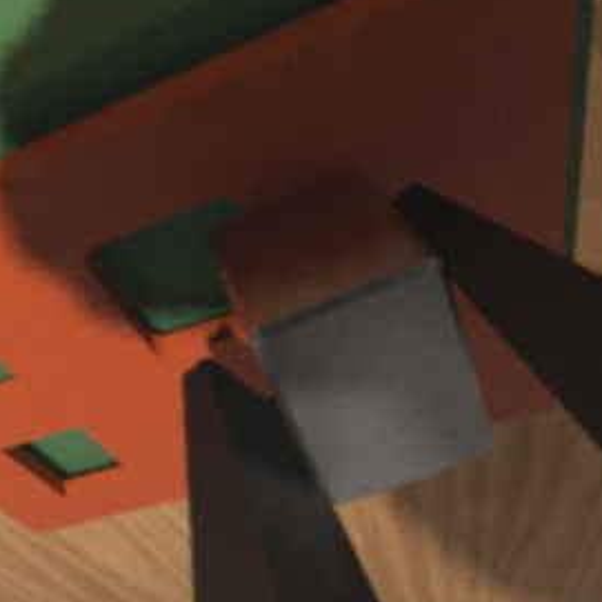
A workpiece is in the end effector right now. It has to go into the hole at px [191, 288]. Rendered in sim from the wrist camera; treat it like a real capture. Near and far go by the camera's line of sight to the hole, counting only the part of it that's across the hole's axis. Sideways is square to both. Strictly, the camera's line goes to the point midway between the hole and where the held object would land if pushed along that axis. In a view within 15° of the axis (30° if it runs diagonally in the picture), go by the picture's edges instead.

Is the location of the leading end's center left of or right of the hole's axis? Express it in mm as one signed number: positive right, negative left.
13.3
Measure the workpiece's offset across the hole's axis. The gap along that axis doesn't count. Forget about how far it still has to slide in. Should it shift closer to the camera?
No
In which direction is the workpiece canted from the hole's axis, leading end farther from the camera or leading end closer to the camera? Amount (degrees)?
19.4 degrees farther
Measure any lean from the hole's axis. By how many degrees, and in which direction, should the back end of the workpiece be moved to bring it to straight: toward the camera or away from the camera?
19.4°, away from the camera
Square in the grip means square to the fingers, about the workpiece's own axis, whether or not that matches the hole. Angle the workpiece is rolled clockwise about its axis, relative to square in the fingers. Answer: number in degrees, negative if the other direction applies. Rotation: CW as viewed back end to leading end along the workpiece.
21.6
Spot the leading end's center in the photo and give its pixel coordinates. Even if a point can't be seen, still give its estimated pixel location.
(311, 286)
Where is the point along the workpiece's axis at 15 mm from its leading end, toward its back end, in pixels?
(360, 366)
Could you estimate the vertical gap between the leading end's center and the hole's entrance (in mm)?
5.0
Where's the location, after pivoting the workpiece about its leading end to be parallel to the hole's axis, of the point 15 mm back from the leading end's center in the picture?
(350, 399)
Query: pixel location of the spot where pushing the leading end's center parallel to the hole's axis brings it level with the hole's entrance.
(300, 253)
